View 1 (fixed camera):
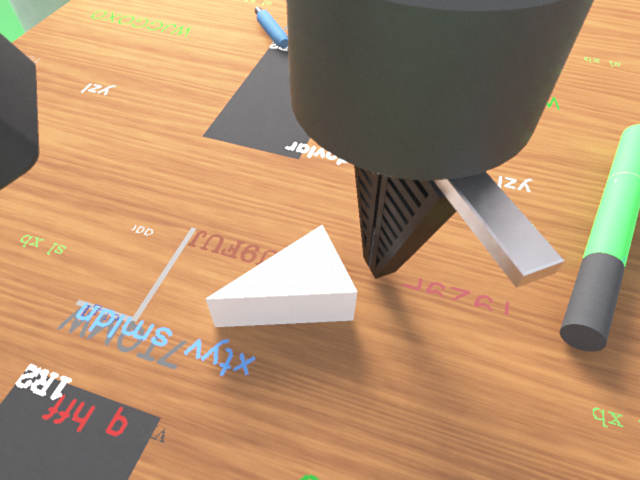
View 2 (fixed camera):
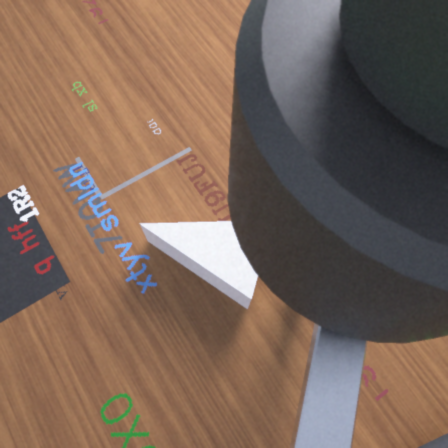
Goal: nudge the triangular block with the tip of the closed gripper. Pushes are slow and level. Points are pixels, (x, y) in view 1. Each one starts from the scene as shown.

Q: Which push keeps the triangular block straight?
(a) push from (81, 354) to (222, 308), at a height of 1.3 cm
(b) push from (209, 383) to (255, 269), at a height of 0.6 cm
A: (a)
